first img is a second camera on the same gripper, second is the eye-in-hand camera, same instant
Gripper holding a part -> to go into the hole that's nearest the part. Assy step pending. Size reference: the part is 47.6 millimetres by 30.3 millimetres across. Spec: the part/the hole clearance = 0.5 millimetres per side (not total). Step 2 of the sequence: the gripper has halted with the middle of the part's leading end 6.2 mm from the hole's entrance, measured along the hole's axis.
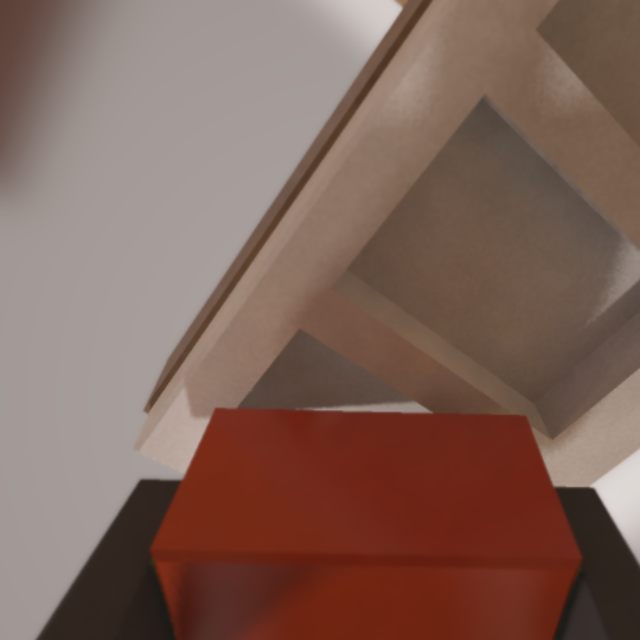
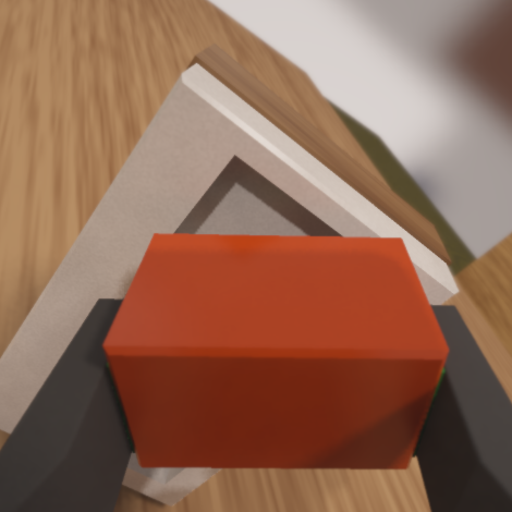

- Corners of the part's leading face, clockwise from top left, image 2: (160, 234), (395, 238), (375, 340), (177, 338)
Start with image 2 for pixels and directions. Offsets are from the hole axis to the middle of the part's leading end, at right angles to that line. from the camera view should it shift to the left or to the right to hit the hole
to the right
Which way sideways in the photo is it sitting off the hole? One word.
left
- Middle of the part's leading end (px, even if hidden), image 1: (369, 482)
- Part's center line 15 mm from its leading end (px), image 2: (276, 346)
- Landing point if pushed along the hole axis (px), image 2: (279, 275)
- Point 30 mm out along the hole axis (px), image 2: (271, 378)
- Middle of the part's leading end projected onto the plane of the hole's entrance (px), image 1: (367, 457)
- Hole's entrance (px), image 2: (282, 272)
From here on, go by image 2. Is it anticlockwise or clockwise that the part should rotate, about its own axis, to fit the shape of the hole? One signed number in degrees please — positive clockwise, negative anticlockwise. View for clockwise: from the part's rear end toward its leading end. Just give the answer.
37
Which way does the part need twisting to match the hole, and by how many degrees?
Clockwise, 37°
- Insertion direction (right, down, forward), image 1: [-0.06, -0.58, 0.81]
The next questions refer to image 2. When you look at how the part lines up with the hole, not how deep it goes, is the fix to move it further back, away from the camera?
No
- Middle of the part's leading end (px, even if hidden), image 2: (277, 292)
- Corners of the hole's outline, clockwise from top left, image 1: (299, 328), (519, 467), (409, 557), (198, 456)
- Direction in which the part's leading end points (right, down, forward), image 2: [-0.01, -0.55, 0.83]
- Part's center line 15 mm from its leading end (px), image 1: (367, 551)
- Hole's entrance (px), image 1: (363, 462)
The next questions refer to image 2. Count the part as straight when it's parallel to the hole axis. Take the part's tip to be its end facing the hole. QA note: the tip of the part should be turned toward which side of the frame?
Right
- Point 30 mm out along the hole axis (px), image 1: (372, 612)
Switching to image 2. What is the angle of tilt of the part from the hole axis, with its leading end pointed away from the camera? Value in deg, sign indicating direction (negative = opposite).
-2
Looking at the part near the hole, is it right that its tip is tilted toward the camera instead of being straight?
Yes
